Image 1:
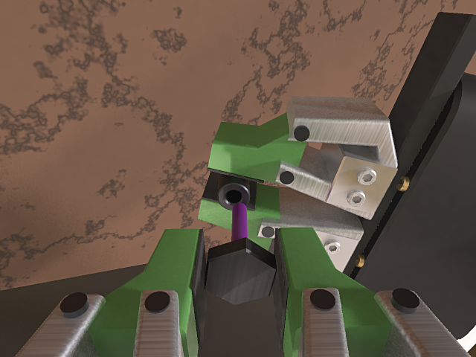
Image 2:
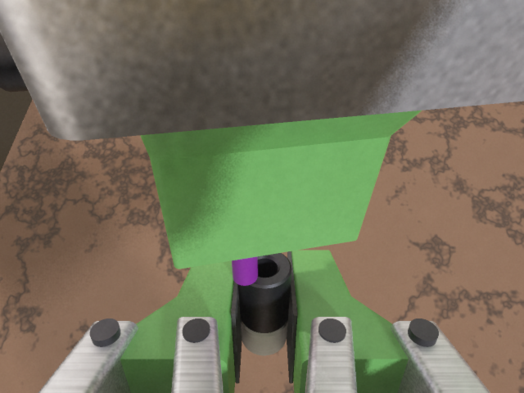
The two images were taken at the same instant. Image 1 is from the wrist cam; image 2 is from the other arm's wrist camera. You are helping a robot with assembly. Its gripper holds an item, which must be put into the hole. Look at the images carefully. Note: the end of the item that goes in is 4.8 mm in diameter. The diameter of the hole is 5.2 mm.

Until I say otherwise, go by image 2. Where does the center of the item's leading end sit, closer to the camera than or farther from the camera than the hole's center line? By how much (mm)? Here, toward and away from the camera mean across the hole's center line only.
2.7 mm closer

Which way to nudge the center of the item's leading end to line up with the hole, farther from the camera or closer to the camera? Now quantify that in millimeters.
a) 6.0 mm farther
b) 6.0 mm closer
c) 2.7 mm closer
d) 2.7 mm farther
d
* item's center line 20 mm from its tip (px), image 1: (239, 250)

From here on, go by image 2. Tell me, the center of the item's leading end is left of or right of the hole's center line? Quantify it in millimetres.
3.8 mm left

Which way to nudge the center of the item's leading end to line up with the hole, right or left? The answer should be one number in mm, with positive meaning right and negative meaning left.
3.8
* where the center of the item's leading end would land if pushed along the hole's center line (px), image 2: (245, 276)
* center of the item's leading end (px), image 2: (245, 275)
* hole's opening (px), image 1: (233, 197)
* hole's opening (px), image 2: (264, 265)
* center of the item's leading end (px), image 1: (239, 208)
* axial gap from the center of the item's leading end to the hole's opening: 0.2 mm
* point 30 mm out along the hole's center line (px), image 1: (232, 264)
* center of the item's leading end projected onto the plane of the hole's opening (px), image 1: (239, 208)
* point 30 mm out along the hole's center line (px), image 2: (266, 123)
